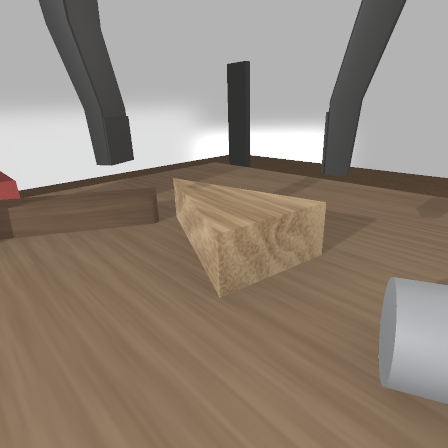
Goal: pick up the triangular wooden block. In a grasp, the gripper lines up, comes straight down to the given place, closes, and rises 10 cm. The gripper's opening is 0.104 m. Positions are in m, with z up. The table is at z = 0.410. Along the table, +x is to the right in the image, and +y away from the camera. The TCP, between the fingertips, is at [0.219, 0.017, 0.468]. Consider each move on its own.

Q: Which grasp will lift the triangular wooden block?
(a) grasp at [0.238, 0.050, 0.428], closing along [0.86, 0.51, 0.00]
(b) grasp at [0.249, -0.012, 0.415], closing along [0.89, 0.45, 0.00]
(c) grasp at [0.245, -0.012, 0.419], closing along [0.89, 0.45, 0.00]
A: (a)

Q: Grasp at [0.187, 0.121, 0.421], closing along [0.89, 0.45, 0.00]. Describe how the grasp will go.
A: A finger hits the hammer on the way in.

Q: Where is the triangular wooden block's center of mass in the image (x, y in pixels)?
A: [232, 224]

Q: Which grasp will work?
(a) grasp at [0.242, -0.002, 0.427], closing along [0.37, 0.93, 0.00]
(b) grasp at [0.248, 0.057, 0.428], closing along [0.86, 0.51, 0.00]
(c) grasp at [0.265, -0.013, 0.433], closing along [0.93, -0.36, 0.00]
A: (b)
